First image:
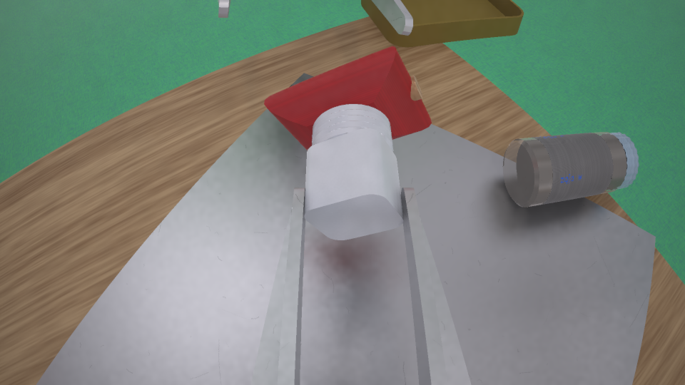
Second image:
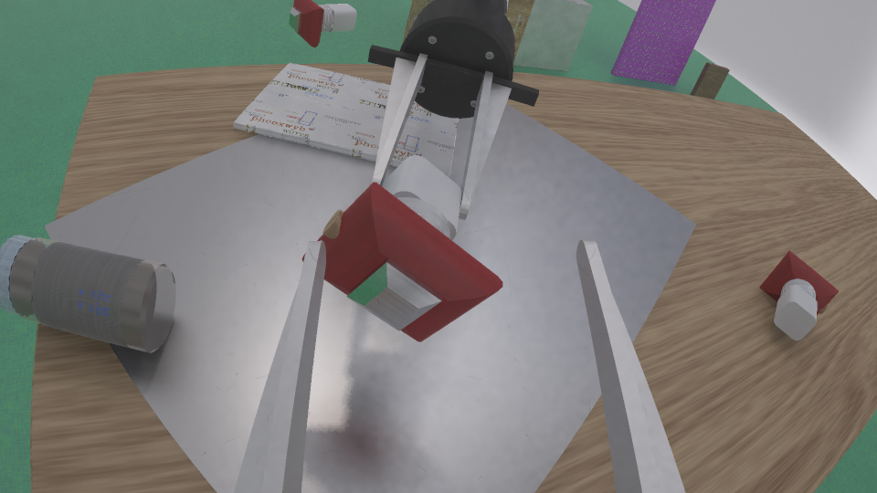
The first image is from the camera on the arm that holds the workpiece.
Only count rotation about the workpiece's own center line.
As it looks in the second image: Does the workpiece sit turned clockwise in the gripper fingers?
Yes
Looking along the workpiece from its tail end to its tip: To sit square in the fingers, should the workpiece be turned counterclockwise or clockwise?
Clockwise
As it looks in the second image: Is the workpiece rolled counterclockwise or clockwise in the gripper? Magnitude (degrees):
Clockwise, 28°
